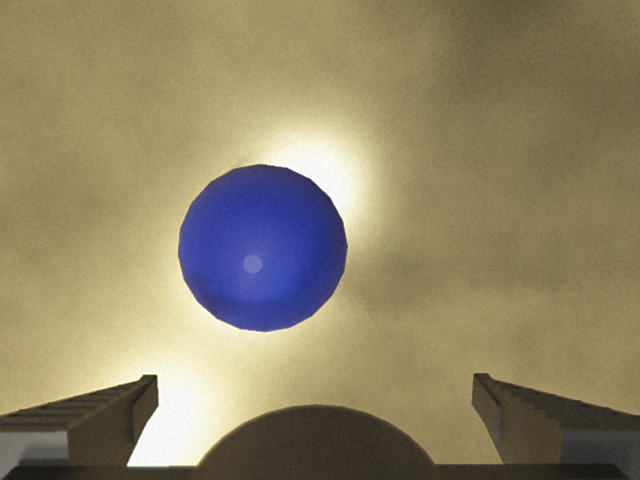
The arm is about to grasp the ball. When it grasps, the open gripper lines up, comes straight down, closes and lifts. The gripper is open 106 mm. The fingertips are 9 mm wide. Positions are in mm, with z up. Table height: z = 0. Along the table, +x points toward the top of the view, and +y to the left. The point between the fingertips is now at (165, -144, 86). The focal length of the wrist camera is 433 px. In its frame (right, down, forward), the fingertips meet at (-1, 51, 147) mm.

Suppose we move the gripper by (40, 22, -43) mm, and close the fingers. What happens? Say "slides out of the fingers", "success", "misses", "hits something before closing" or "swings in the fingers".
success

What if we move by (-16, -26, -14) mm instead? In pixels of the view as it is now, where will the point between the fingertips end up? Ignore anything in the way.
(384, 410)

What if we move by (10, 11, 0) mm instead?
(282, 362)
